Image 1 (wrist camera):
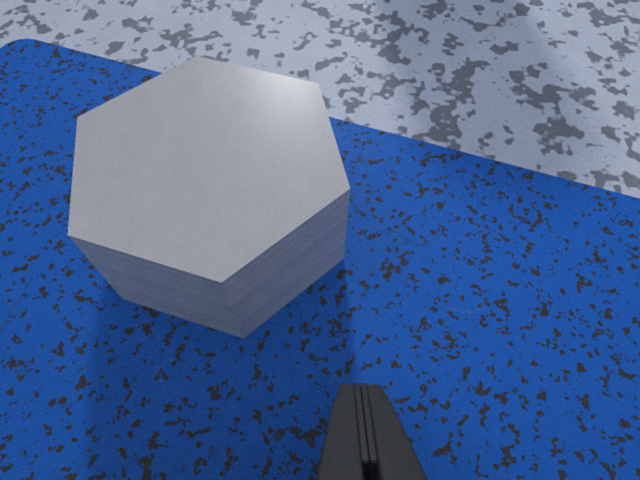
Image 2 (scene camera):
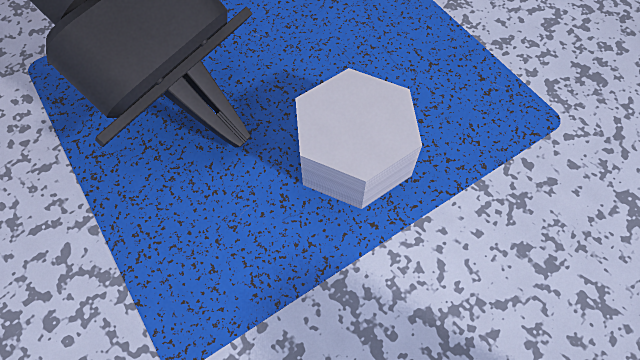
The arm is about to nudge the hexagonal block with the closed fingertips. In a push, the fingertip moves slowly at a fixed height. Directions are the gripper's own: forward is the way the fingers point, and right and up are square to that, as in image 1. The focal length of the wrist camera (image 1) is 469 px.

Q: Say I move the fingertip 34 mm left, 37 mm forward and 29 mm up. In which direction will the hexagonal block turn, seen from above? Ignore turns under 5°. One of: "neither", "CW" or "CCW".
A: neither

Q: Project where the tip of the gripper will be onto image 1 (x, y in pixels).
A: (241, 232)
